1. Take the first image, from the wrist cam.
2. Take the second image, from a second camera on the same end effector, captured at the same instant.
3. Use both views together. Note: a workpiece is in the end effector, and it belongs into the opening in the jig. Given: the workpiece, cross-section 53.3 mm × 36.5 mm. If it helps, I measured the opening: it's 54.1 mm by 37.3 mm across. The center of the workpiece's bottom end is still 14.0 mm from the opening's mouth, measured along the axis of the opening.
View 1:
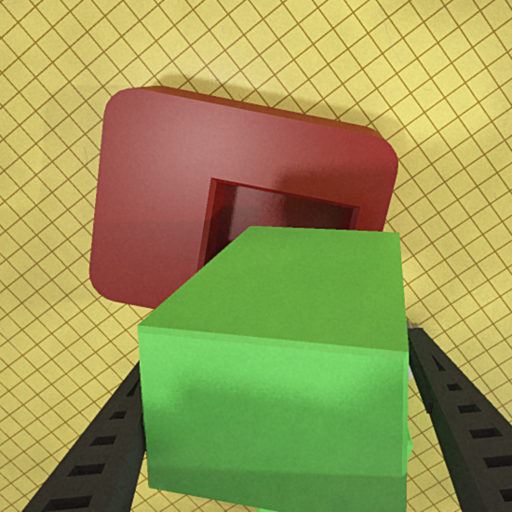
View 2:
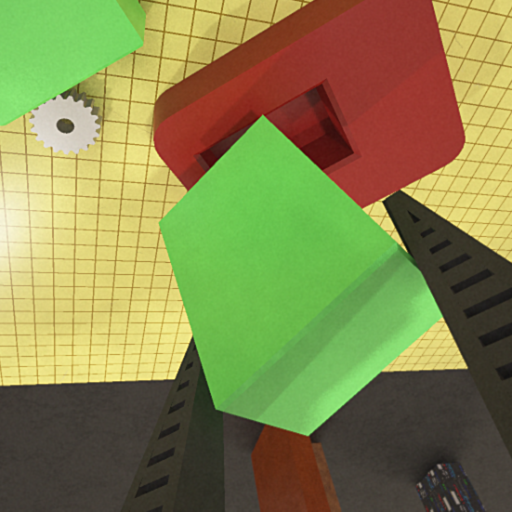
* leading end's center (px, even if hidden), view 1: [323, 277]
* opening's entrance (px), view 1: [276, 241]
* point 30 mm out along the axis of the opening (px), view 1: [266, 280]
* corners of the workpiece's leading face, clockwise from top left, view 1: [253, 227], [396, 234], [395, 329], [256, 316]
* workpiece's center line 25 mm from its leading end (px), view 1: [310, 311]
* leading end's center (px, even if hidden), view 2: [241, 193]
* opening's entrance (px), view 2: [280, 156]
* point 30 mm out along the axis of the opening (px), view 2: [303, 202]
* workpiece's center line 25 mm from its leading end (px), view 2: [267, 234]
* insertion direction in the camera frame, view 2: [-0.15, -0.52, 0.84]
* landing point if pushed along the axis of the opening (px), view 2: [234, 172]
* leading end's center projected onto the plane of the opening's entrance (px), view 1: [322, 259]

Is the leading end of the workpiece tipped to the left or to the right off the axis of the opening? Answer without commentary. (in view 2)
left

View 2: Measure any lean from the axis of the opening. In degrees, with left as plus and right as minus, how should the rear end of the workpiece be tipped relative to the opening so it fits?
+11°

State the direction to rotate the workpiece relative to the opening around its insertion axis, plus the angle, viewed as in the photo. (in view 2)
clockwise, 13°
